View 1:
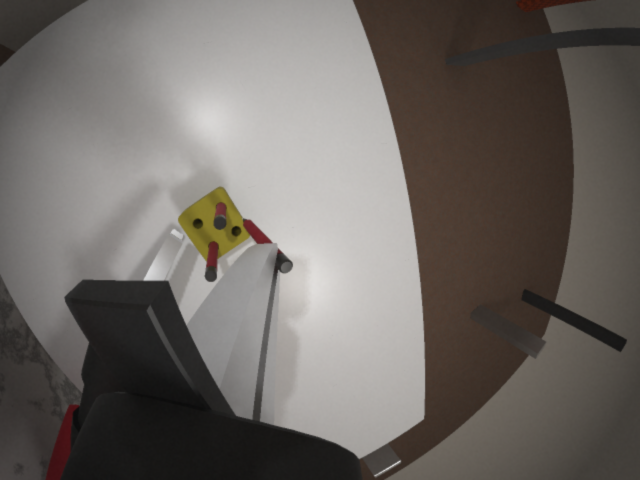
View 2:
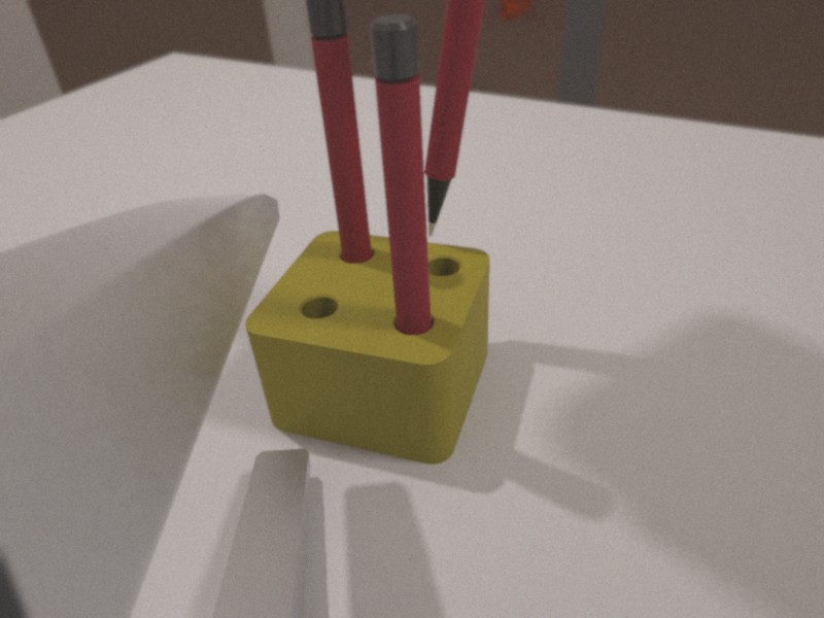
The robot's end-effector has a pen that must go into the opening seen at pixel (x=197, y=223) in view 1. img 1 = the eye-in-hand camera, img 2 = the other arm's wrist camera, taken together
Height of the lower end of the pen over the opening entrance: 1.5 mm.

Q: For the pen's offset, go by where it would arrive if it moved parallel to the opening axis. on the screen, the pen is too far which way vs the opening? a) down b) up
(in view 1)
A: b
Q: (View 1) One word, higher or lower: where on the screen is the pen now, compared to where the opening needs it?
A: higher
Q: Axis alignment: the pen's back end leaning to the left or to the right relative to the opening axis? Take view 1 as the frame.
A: right
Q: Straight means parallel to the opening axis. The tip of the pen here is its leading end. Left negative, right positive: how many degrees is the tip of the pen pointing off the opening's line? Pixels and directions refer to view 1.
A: -8.4°
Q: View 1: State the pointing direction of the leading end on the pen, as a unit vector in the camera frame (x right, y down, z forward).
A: [-0.51, -0.34, 0.79]
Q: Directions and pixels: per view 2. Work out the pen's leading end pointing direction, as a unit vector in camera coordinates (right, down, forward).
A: [-0.12, 0.81, 0.58]
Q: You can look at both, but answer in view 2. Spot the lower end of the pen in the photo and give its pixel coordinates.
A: (430, 236)
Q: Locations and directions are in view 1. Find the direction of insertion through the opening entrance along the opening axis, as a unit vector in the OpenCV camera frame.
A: [-0.38, -0.26, 0.89]
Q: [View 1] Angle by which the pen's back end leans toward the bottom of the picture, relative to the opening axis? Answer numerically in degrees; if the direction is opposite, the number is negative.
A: 5.4
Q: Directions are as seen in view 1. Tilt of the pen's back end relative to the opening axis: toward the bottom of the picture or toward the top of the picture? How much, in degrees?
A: down, 5.4°
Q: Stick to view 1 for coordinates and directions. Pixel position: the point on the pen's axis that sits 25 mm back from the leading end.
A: (249, 226)
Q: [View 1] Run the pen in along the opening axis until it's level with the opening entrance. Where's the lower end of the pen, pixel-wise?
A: (242, 217)
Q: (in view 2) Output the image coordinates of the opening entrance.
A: (319, 306)
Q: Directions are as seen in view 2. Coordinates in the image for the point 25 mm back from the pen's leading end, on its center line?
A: (442, 155)
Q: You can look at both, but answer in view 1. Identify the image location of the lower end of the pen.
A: (242, 218)
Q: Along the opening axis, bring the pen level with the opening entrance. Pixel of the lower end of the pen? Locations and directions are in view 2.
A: (430, 240)
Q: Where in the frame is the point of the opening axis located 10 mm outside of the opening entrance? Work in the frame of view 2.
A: (313, 274)
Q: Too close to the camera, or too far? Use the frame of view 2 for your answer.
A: Too far.
